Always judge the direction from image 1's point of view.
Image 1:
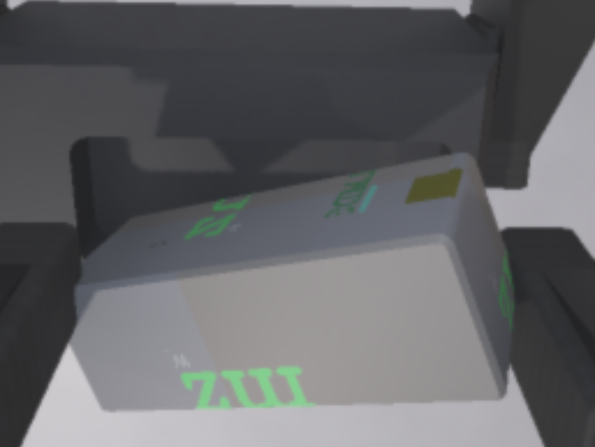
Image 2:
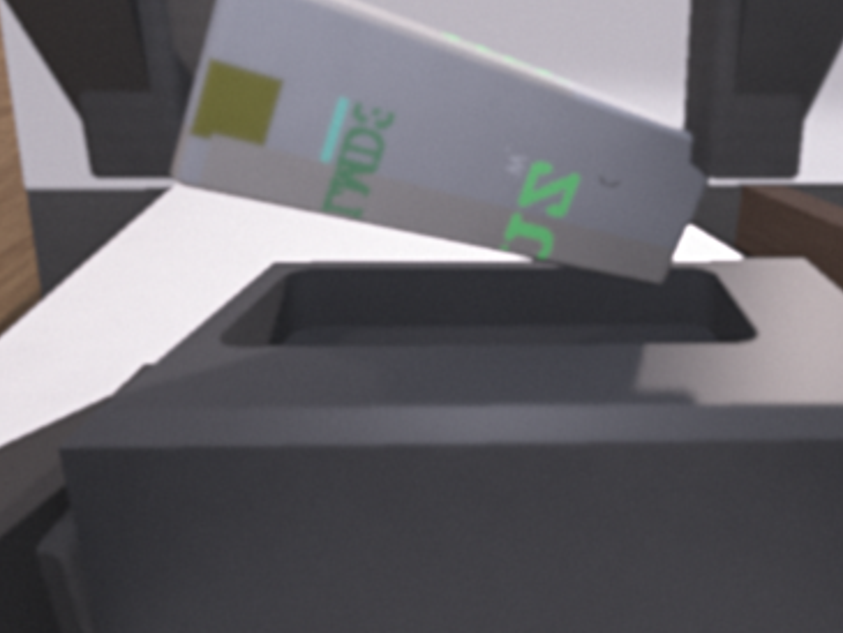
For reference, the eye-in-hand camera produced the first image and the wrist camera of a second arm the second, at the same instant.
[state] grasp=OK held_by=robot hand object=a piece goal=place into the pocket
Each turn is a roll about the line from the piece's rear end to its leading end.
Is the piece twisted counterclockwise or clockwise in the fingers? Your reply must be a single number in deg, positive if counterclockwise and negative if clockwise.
24

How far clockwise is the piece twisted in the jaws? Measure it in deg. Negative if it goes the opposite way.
-24
